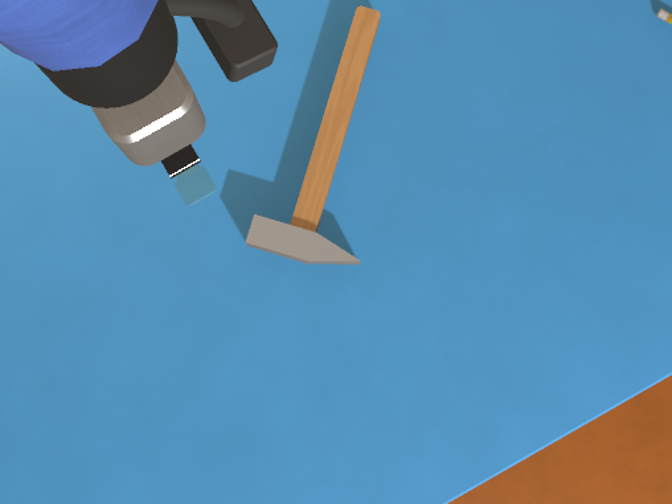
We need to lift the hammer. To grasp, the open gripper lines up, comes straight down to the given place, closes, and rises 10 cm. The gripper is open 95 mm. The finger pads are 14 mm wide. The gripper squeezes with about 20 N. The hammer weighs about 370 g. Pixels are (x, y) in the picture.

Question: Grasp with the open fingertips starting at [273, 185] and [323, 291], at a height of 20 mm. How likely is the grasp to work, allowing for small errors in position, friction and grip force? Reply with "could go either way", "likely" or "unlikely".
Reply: could go either way
